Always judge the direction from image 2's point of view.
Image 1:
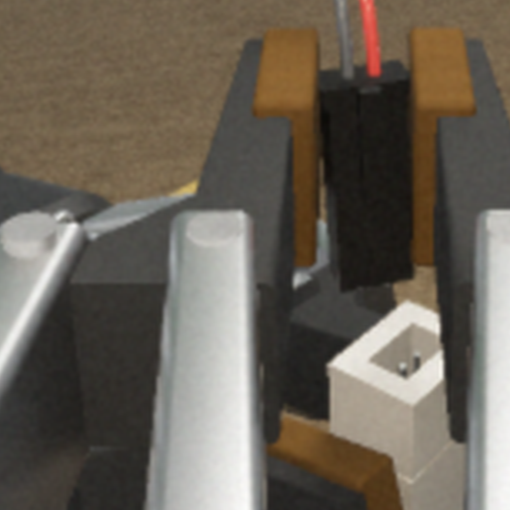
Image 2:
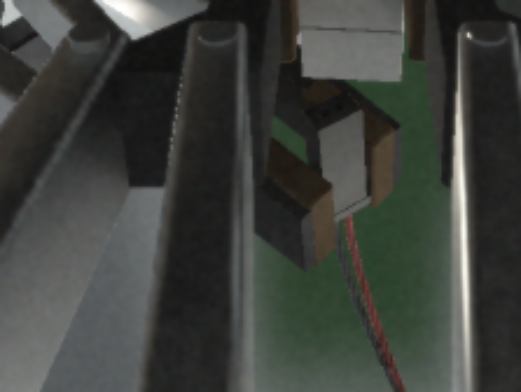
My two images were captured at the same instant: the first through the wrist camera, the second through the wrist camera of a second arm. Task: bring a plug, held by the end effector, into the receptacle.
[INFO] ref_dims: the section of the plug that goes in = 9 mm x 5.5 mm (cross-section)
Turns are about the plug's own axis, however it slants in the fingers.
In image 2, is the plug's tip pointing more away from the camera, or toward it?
Toward
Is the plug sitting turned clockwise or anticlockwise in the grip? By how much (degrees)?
Clockwise, 15°
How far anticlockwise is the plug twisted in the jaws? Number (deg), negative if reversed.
-15
